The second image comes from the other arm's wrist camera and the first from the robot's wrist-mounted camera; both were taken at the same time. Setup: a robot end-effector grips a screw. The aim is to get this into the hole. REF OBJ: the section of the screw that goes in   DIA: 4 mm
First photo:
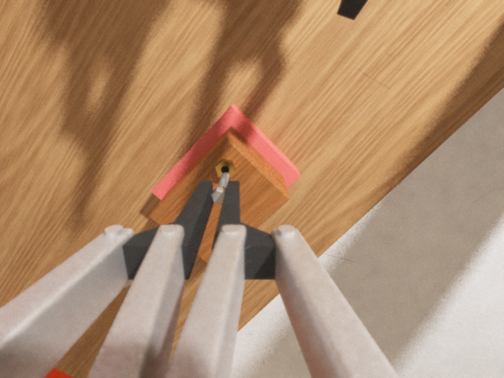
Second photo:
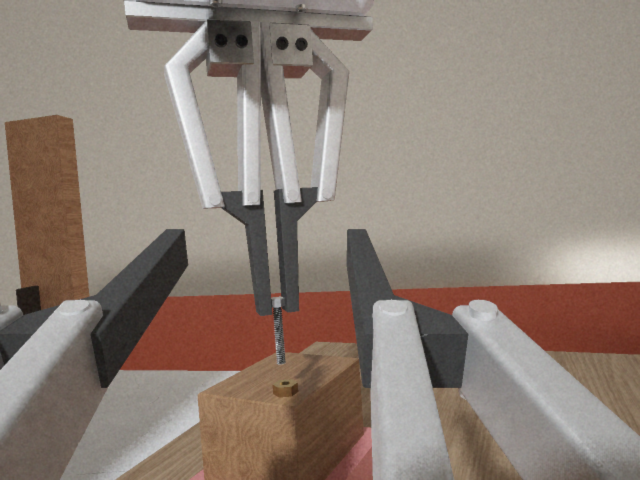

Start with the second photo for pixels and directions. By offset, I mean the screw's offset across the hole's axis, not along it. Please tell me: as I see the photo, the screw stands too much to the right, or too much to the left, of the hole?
Too much to the left

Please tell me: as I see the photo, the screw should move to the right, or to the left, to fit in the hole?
To the right
